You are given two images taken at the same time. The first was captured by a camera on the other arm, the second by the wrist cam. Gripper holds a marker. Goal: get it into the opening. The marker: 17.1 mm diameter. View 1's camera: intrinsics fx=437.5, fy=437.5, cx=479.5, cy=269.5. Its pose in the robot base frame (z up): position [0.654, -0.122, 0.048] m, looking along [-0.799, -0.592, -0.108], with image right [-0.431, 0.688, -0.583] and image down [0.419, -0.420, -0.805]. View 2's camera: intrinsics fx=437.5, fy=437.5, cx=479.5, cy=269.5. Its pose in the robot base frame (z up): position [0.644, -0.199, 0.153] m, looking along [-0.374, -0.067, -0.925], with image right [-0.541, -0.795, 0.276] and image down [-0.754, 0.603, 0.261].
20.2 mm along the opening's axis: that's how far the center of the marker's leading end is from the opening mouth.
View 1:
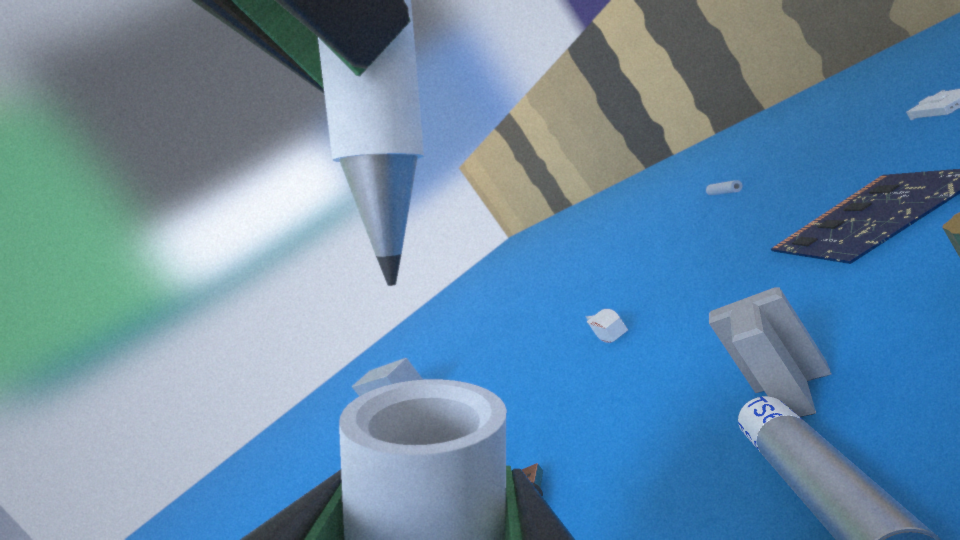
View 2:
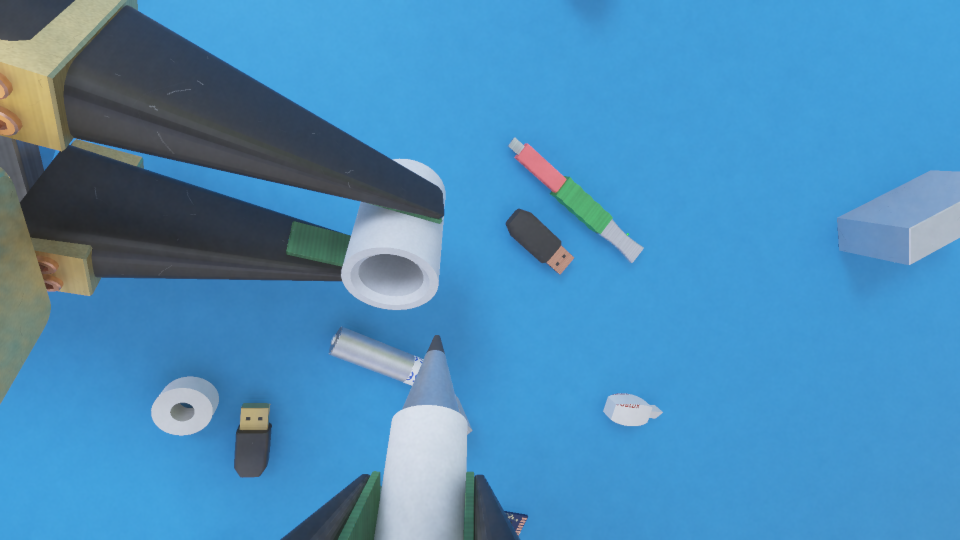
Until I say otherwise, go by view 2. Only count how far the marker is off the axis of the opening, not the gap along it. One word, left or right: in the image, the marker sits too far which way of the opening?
right
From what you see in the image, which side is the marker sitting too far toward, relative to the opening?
The right
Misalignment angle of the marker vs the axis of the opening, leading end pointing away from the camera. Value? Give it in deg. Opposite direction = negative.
+4
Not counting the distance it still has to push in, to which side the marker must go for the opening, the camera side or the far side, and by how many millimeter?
To the far side, 3.6 mm.
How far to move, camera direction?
3.6 mm away from the camera.
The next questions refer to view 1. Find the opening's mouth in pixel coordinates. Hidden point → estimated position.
(424, 410)
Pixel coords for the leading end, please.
(391, 285)
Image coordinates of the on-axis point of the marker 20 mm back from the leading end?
(381, 183)
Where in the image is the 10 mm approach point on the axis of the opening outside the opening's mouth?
(423, 355)
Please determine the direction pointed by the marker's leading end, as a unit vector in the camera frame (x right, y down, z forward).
[0.07, 0.98, 0.16]
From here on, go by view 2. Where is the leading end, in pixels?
(437, 336)
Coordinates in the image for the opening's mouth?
(390, 281)
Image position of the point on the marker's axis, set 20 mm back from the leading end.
(431, 405)
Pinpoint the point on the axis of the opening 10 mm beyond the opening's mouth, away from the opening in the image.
(385, 307)
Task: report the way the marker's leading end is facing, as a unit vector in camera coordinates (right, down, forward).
[0.00, -0.69, 0.72]
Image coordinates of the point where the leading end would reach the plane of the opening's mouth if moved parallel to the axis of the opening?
(441, 279)
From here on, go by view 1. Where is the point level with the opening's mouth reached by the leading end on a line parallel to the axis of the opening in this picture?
(394, 381)
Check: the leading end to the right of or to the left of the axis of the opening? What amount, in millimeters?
5.6 mm left
